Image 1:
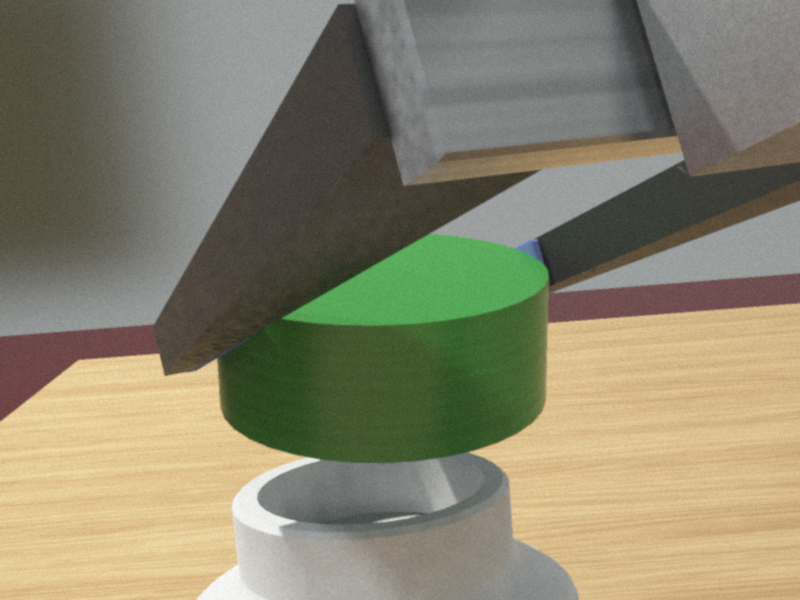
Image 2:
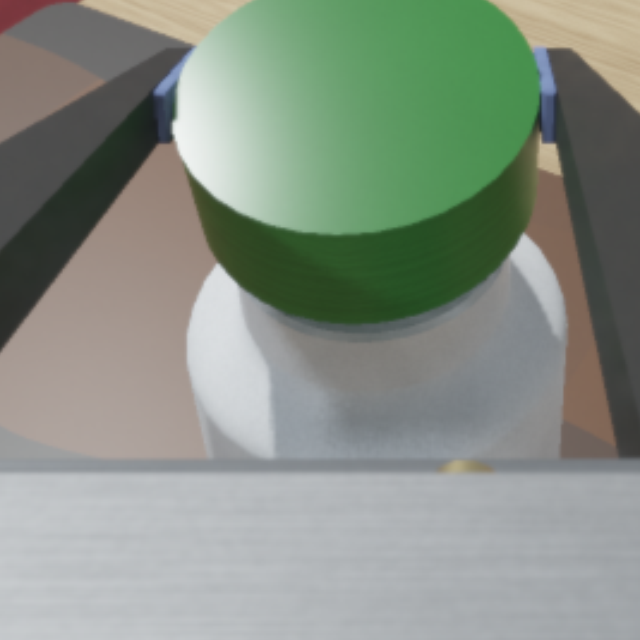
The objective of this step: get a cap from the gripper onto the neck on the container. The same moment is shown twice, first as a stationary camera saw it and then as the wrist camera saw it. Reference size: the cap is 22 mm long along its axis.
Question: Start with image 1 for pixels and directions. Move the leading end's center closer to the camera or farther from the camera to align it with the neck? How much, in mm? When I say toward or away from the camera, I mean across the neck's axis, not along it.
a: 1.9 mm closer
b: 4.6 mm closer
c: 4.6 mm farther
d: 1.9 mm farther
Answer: c
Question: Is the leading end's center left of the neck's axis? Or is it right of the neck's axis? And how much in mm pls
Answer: 3.6 mm right
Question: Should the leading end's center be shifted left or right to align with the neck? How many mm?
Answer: 3.6 mm left
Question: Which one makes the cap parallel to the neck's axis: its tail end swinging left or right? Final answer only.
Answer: left
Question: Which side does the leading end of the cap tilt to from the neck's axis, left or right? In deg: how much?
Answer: 3° left
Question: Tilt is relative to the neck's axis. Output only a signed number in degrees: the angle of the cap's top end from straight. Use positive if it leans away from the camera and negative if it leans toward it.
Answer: -8
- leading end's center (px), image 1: x=383, y=395
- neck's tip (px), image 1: x=370, y=484
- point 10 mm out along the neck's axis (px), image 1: x=365, y=430
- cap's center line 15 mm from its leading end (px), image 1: x=381, y=312
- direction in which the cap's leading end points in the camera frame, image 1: [0.02, 0.96, 0.29]
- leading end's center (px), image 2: x=369, y=178
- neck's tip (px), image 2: x=372, y=228
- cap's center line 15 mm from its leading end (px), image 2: x=361, y=116
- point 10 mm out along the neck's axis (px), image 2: x=369, y=186
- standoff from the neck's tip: 17.1 mm
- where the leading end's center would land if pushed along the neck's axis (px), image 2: x=374, y=252
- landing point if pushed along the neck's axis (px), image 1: x=391, y=490
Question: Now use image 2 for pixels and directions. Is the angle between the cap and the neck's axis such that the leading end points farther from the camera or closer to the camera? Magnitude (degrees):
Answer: 8° farther
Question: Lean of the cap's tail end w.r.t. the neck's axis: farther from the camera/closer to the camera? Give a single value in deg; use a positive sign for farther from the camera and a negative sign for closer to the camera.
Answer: -8
